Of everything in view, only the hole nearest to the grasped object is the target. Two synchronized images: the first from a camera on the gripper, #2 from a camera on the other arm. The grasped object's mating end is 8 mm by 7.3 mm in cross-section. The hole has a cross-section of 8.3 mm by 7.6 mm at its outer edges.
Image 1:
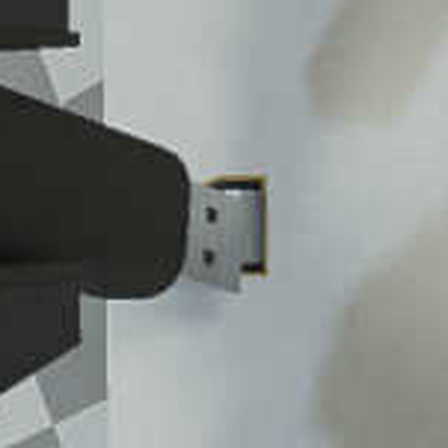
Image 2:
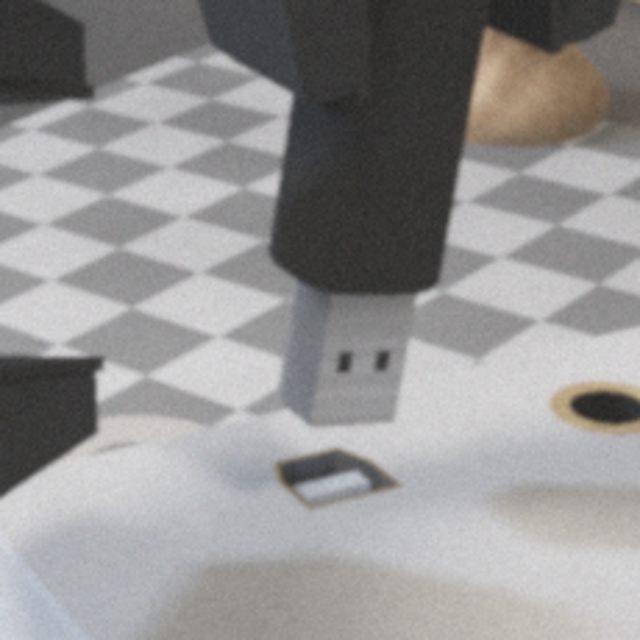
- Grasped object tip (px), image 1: (206, 247)
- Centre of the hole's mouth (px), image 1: (226, 226)
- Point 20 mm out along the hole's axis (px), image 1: (104, 227)
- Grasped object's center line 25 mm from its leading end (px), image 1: (43, 194)
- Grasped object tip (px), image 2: (328, 408)
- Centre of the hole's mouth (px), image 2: (330, 476)
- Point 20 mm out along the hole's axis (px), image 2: (331, 261)
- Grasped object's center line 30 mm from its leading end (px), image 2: (388, 59)
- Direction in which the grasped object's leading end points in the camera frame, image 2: [-0.09, 0.96, 0.28]
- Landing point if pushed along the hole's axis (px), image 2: (328, 494)
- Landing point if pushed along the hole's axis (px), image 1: (252, 246)
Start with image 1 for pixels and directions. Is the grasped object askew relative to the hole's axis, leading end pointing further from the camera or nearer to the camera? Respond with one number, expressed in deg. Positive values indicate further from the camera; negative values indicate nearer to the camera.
0
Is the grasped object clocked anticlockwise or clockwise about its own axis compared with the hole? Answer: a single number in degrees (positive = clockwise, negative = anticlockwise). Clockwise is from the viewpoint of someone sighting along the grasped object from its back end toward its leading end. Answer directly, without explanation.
0
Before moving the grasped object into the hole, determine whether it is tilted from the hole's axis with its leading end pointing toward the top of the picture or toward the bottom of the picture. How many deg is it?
Down, 10 degrees
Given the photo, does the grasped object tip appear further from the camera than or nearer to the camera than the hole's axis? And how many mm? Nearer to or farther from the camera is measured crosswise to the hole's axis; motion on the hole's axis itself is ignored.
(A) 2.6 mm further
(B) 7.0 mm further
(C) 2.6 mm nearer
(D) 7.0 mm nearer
C
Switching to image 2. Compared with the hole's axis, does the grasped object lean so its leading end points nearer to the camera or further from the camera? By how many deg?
Nearer, 5 degrees
